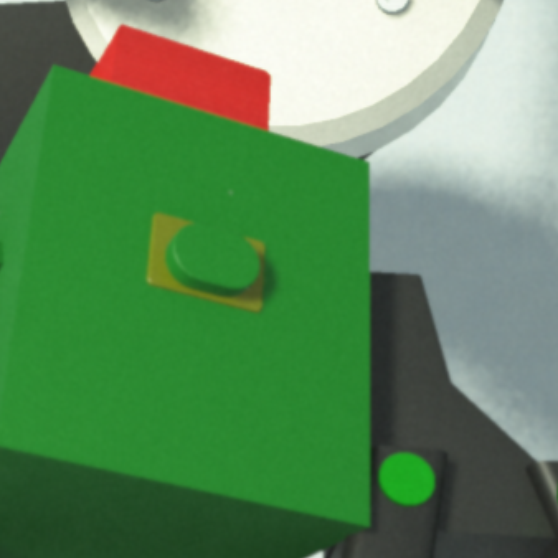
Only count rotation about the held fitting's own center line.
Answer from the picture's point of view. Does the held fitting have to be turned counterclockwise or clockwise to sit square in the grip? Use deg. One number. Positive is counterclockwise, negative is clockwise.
19
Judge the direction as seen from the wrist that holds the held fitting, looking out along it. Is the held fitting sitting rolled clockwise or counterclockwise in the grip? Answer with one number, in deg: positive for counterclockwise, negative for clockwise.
-19
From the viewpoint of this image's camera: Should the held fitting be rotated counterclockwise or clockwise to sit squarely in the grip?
counterclockwise
